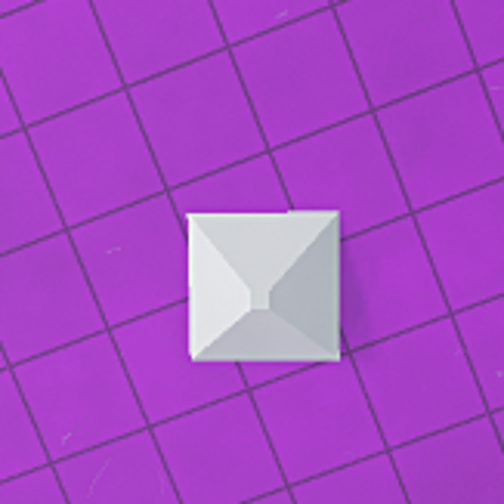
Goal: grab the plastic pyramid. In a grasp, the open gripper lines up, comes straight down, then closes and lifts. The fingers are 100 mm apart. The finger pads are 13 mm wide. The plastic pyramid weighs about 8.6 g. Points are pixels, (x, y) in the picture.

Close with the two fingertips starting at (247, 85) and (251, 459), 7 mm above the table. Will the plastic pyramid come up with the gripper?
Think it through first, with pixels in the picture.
Way in: clear.
The fingers overlap it by 8 mm from their tips.
They meet a corner or a slope.
That's too steep for friction to hold.
Answer: No
